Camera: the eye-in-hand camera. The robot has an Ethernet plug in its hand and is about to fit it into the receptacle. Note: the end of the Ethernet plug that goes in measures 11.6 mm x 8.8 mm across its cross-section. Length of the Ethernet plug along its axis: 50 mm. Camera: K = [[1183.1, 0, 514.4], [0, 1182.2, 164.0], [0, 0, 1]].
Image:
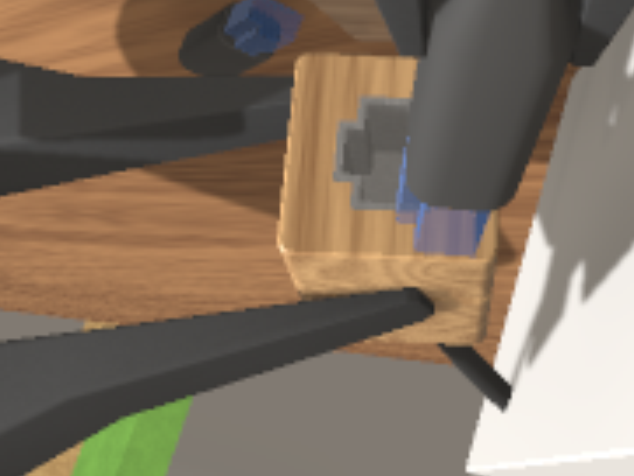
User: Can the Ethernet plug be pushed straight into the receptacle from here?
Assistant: Not yet. Tilt the Ethernet plug's back end 6 deg left and 4 deg to the near side, pivoting on its tip. Shift the Ethernet plug 5.6 mm left and 7.7 mm to the far side. Then push it straight in.
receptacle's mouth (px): (394, 153)
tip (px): (446, 207)
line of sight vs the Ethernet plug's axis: 24 deg
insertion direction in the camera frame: [-0.06, 0.37, 0.93]
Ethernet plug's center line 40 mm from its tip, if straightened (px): (447, 40)
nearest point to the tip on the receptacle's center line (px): (393, 146)
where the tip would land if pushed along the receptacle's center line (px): (446, 213)
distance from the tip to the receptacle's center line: 9.5 mm
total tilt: 7 deg
